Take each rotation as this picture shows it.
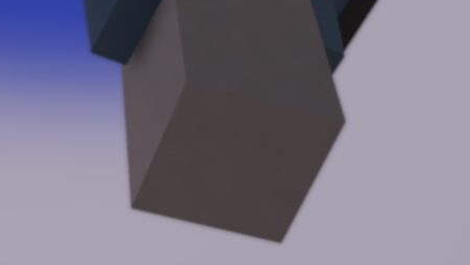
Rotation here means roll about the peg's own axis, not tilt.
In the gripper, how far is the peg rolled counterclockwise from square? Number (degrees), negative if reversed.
6.0
